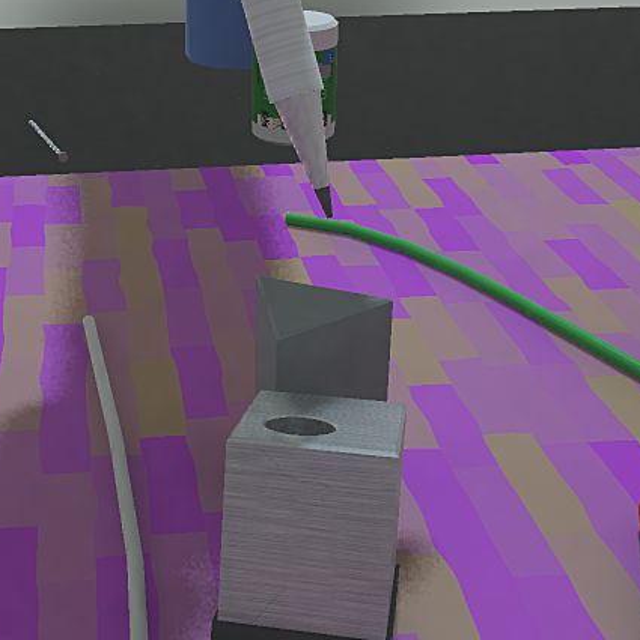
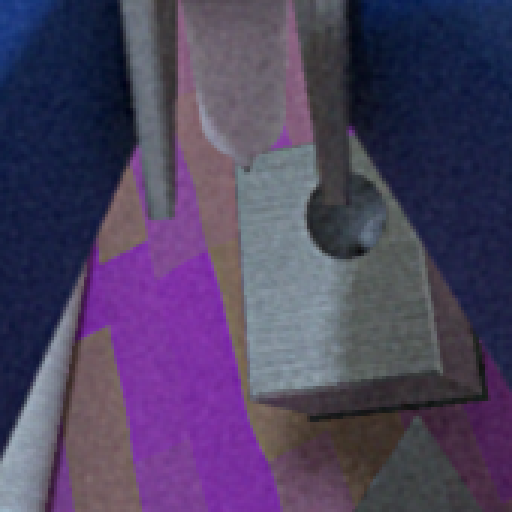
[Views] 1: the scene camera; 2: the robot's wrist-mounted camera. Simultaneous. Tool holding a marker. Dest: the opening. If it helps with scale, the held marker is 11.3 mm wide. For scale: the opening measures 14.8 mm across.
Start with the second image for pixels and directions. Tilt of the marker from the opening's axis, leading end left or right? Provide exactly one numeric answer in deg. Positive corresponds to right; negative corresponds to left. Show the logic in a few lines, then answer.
Leading end at (246, 167)
50 mm back along its center line: (238, 44)
If it were straight, that would be at (101, 63)
The difference has a component of 128.8 px right
At about 8.07 px/mm, that's 128.8 / 8.07 = 16.0 mm
Its tail end leans asin(16.0 / 50) = 19° that way, so its leading end points left
=> -19

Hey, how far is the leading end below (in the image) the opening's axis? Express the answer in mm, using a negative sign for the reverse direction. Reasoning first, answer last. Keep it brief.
Leading end at (246, 167), opening at (344, 213)
Gap along the axis ≈ 43.5 mm
Pushed straight in, it lands at (327, 224)
Its miss has a component of 9.9 px toward the bottom of the picture
Scale that way ≈ 5.94 px/mm
Offset = 9.9 / 5.94 = 1.7 mm
=> 1.7

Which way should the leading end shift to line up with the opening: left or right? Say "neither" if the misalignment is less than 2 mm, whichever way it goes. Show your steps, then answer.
Leading end at (246, 167), opening at (344, 213)
Gap along the axis ≈ 43.5 mm
Pushed straight in, it lands at (327, 224)
Its miss has a component of 17.7 px left
Scale that way ≈ 5.32 px/mm
Offset = 17.7 / 5.32 = 3.3 mm
=> right

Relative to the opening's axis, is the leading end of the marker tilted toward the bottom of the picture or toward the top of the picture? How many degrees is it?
1 deg down

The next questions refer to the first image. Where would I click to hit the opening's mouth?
(300, 424)

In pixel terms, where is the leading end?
(330, 217)

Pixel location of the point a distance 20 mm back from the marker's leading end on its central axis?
(304, 122)

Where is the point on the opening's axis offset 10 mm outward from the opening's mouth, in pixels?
(302, 378)

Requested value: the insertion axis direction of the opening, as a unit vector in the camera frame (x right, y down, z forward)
[-0.04, 0.99, 0.16]

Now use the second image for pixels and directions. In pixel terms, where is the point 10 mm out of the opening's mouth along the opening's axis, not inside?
(329, 201)

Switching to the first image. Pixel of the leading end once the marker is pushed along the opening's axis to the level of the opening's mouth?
(317, 424)

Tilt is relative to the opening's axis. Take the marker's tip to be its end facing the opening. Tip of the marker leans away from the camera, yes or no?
No

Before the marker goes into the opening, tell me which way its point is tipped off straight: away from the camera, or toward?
Toward
